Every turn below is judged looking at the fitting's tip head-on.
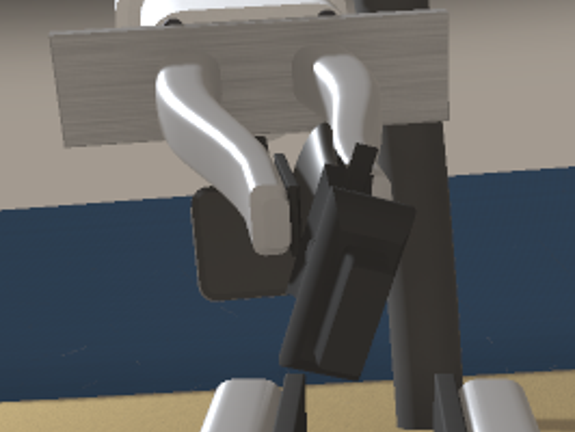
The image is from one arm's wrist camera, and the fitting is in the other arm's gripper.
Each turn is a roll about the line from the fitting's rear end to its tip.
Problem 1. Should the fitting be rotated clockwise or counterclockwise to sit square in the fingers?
counterclockwise

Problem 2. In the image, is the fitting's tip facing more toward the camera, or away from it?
toward
